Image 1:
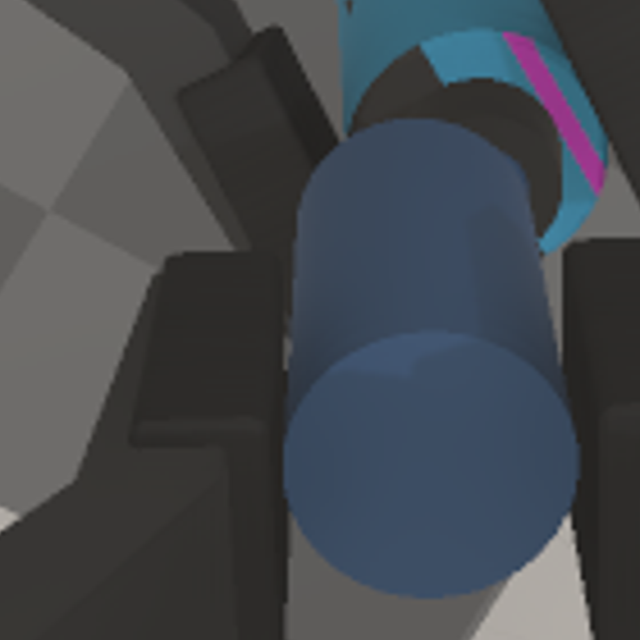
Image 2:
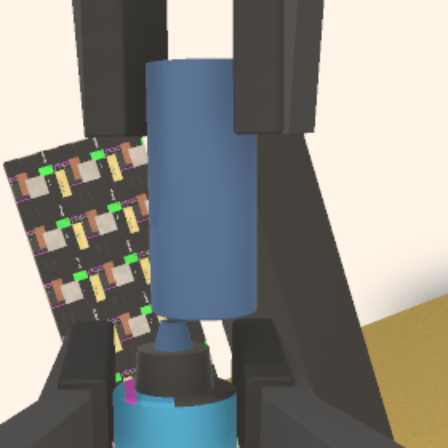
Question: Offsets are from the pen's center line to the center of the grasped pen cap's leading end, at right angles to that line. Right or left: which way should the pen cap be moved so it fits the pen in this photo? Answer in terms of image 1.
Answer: right
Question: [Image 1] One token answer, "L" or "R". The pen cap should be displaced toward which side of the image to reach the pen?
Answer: R
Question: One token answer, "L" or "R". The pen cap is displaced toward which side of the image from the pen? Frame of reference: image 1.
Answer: L
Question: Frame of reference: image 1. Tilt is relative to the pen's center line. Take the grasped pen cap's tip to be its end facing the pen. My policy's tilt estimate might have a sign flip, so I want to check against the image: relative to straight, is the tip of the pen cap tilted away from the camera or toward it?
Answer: The tip is tilted away from the camera.
